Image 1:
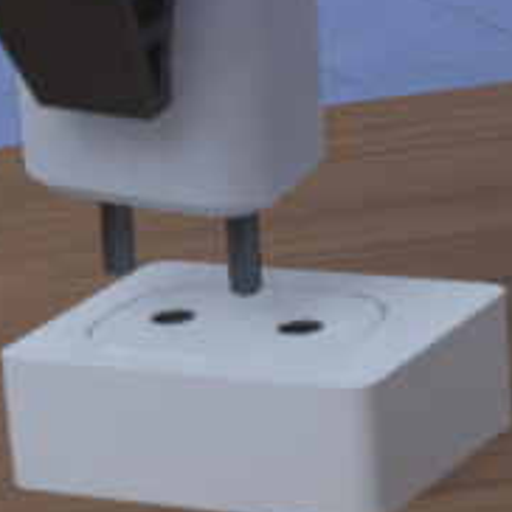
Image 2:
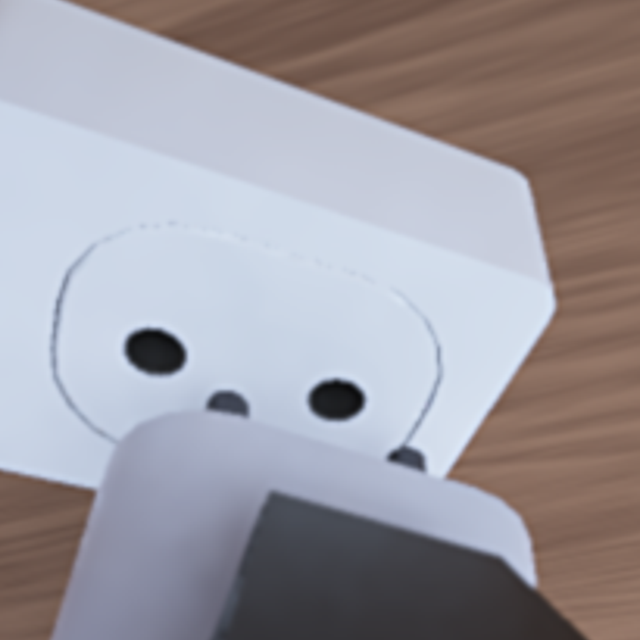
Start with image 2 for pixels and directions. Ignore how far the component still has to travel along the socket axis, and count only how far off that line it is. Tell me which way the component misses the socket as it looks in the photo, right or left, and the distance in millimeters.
Right, 7 millimeters
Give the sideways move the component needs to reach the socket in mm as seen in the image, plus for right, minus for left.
-7 mm
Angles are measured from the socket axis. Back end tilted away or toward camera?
toward
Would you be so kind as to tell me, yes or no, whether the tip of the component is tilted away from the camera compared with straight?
Yes
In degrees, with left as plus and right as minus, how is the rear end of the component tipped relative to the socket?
+3°
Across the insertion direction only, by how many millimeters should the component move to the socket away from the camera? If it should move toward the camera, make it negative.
-2 mm
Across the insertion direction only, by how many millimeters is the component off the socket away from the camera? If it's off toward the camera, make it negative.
+2 mm
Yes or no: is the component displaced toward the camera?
No
